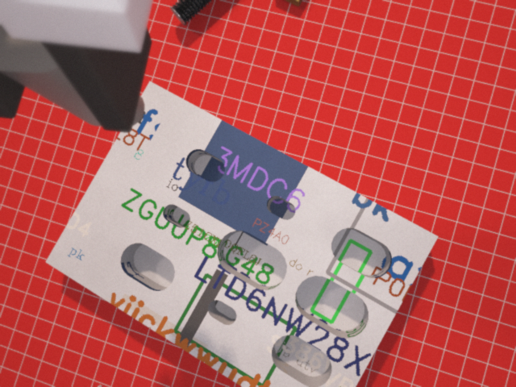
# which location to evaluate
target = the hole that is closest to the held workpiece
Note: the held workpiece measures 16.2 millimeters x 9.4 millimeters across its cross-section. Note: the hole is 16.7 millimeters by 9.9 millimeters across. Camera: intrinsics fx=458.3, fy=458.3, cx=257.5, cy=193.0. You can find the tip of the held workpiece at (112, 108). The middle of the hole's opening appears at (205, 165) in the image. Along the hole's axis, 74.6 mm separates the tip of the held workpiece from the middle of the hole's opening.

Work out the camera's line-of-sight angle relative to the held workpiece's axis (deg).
33

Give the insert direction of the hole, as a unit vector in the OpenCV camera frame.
[0.12, 0.10, 0.99]

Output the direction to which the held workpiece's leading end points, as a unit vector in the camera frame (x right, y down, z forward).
[0.16, 0.15, 0.98]

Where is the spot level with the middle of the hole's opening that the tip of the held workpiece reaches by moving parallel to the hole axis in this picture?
(193, 160)

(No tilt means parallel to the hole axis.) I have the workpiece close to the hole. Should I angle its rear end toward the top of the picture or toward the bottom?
Bottom

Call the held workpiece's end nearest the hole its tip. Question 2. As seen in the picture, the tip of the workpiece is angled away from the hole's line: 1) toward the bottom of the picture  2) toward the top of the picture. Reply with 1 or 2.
1

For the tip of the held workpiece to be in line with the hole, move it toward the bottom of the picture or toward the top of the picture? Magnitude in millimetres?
2.0 mm down

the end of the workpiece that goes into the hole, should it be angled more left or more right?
left

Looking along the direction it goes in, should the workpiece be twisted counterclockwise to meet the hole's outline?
No.

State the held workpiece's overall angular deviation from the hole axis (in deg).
4
